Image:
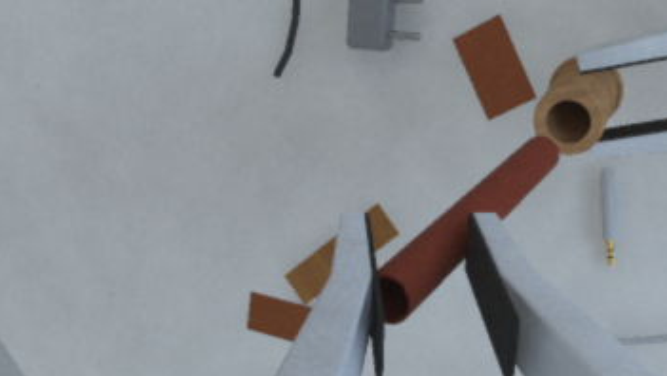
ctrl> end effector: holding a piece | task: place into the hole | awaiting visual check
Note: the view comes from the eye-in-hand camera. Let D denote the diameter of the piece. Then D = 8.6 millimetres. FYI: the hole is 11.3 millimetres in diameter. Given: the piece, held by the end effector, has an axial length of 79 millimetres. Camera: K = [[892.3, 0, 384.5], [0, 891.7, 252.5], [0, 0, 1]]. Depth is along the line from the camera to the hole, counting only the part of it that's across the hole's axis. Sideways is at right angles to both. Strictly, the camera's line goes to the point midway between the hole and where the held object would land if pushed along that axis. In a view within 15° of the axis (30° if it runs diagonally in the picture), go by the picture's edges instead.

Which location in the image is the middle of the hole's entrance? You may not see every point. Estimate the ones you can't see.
(568, 121)

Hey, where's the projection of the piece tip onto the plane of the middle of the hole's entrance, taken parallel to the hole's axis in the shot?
(559, 122)

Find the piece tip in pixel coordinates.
(541, 154)

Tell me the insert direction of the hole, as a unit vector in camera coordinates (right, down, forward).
[0.33, -0.39, 0.86]

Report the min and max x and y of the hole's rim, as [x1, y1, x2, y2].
[545, 99, 591, 143]

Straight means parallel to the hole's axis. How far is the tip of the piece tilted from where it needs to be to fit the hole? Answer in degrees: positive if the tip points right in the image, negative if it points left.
+7°

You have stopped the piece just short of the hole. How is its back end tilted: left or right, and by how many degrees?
Left, 7°

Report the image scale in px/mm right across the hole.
4.0

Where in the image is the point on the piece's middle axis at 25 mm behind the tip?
(504, 188)

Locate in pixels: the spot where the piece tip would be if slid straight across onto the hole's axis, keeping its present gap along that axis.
(550, 153)

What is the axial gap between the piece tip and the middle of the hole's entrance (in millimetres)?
27

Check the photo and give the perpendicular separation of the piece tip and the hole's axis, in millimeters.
2
